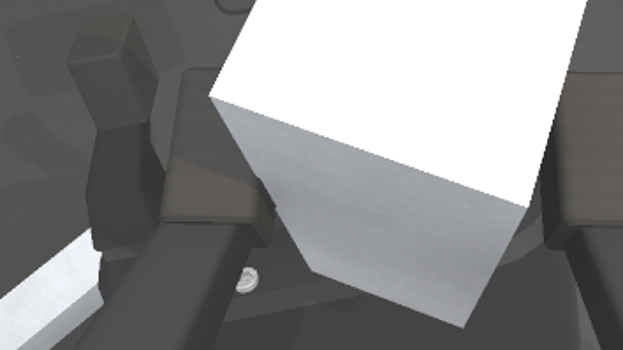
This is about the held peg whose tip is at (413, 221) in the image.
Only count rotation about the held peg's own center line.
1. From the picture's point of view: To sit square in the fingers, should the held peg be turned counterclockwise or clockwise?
counterclockwise

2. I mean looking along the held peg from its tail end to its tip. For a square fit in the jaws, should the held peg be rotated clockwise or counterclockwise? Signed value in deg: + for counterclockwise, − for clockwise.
19
